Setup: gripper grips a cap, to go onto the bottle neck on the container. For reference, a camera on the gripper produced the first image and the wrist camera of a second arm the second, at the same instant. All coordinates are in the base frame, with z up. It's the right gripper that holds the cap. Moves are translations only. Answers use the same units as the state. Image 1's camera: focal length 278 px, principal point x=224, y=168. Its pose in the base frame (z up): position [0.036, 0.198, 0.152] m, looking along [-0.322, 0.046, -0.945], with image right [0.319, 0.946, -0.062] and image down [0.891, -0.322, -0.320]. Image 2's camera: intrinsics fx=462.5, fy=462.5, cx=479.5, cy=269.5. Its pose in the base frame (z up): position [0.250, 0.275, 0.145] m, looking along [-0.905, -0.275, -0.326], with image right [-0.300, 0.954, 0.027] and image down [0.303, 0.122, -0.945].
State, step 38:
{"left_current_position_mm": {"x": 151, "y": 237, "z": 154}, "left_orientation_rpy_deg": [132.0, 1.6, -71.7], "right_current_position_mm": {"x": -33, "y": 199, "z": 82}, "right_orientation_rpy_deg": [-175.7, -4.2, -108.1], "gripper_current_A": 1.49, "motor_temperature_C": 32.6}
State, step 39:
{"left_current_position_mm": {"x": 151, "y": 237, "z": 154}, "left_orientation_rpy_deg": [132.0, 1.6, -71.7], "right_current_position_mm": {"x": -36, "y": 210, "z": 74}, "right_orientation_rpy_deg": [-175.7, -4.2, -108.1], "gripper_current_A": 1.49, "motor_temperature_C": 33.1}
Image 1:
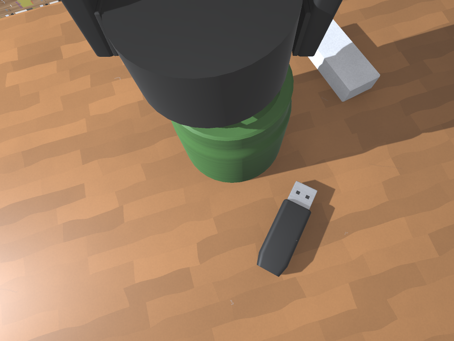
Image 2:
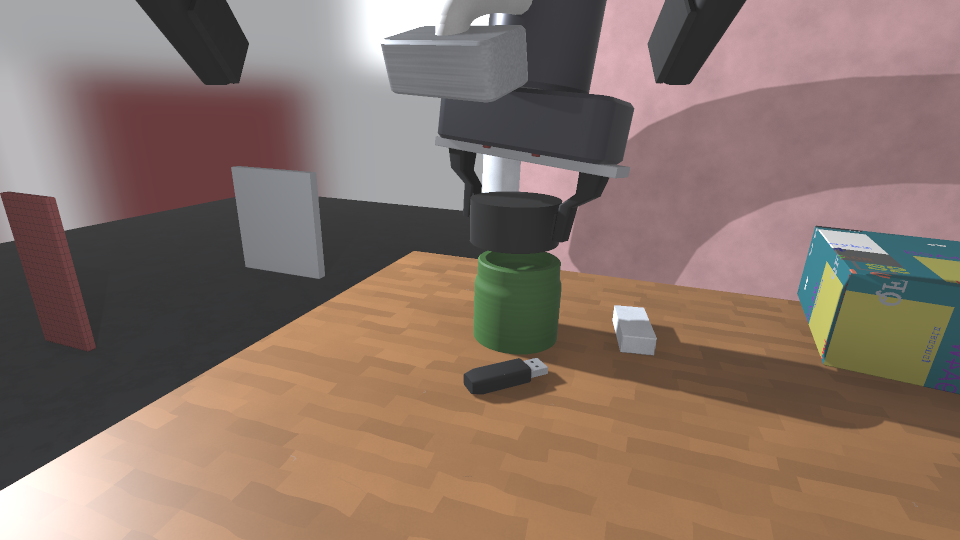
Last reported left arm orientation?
[132.0, 1.6, -71.7]

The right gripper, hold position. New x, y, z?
{"x": -36, "y": 210, "z": 74}
